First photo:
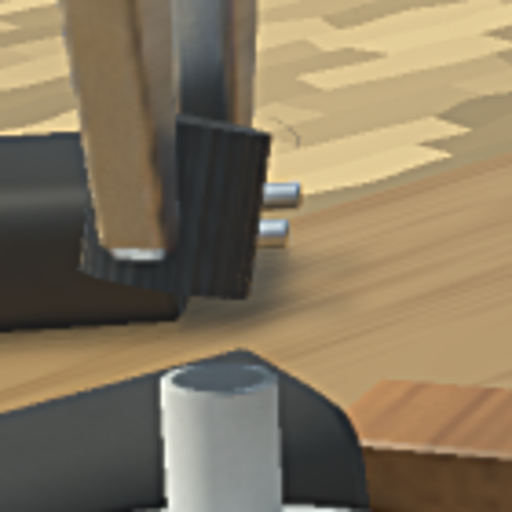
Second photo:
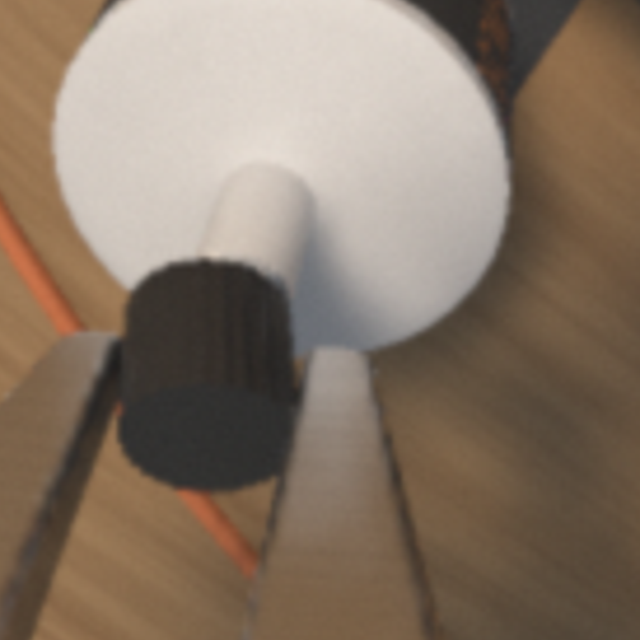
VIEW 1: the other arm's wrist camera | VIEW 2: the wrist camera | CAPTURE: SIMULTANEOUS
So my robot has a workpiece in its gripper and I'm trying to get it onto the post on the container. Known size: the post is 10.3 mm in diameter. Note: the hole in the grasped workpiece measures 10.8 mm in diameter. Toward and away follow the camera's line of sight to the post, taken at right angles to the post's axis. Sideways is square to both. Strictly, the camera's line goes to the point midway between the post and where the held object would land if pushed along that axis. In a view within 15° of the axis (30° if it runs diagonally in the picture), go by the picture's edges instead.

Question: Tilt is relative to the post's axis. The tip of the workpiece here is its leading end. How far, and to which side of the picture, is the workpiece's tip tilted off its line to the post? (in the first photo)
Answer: 11° to the left
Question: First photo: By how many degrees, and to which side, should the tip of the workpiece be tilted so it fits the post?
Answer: 11° to the right
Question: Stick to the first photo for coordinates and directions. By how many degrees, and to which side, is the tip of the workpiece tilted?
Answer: 11° to the left
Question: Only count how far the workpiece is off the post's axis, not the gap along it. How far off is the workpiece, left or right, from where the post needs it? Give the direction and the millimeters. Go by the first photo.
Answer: 4.2 mm left
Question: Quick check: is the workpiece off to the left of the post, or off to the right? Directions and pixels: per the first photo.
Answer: It's off to the left.
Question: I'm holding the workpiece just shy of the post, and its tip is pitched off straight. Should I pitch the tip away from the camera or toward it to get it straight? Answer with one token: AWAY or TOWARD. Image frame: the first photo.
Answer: AWAY
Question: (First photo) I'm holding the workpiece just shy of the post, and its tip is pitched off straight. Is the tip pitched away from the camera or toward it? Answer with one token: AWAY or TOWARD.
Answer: TOWARD
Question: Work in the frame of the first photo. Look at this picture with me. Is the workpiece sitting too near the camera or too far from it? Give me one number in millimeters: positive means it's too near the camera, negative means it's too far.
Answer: -0.7 mm
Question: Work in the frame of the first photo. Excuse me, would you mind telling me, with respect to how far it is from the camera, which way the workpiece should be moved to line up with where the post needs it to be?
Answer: Nearer the camera
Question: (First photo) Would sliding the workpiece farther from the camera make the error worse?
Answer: Yes
